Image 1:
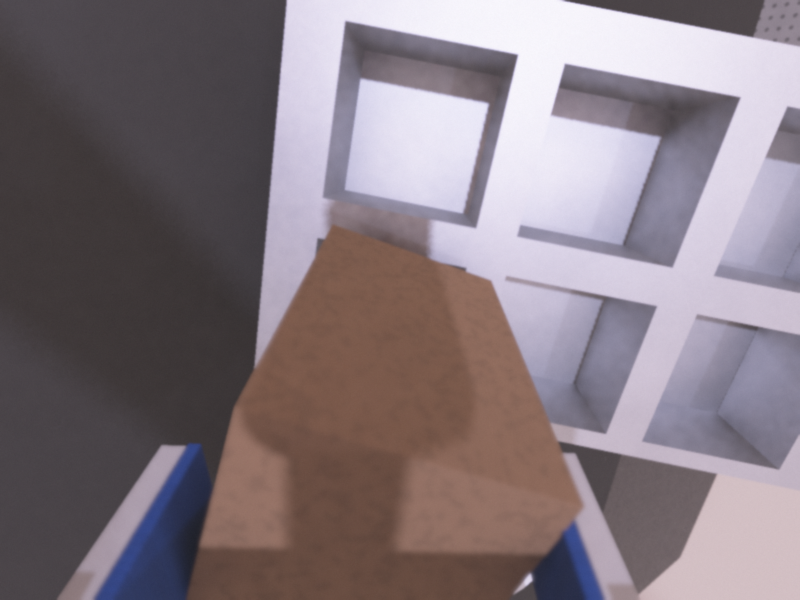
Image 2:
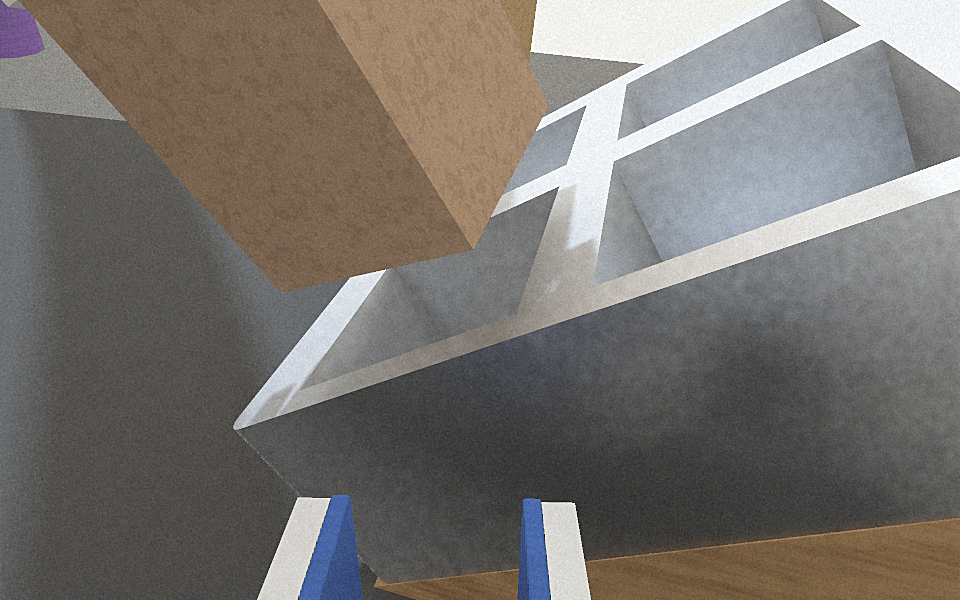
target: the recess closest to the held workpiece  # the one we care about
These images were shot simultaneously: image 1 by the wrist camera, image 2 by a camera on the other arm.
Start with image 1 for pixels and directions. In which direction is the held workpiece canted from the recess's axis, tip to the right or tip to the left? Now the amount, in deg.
Left, 6°
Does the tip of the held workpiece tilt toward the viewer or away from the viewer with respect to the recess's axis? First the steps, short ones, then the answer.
If it were straight, the held workpiece would be seen about 22° from end-on
It's seen about 29° from end-on
Its back end leans 29 - 22 = 7° away from the viewer, so its tip points toward the viewer
Final answer: Toward
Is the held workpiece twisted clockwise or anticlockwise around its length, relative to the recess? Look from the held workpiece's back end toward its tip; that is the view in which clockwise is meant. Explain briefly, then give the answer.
Across its tip, its midline runs from x=310, y=297 to x=458, y=345
Matched to the recess, that would run from x=307, y=309 to x=462, y=334
So it's rolled about 10° clockwise
Final answer: Clockwise
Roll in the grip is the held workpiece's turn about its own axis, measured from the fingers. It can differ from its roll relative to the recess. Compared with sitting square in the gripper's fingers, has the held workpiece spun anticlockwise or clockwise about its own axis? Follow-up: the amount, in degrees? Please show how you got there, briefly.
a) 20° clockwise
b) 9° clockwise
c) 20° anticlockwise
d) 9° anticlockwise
Across its tip, its midline runs from x=310, y=297 to x=458, y=345
Square in the fingers, that would run from x=307, y=321 to x=464, y=323
So it's rolled about 20° clockwise
Final answer: a
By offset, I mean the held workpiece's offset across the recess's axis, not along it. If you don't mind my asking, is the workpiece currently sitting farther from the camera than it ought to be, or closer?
closer
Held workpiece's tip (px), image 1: x=385, y=322
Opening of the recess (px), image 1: x=379, y=322
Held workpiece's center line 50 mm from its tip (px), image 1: x=372, y=461
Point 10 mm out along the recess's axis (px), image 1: x=374, y=334
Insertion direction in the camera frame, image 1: [0.08, -0.31, 0.95]
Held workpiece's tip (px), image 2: x=417, y=198
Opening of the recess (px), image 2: x=437, y=281
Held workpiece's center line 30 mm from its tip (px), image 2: x=320, y=49
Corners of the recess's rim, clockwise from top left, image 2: x=391, y=262, x=559, y=186, x=516, y=313, x=298, y=390
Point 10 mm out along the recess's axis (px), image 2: x=408, y=239
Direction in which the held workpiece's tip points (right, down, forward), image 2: [0.47, 0.71, 0.52]
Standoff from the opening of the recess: 14.7 mm
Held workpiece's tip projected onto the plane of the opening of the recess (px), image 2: x=458, y=260
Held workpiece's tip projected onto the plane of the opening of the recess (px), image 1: x=391, y=305
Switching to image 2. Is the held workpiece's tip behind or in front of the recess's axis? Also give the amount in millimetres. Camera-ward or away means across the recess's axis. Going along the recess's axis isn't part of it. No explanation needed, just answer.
Behind, 4.1 mm
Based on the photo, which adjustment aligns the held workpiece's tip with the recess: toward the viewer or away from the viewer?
Toward
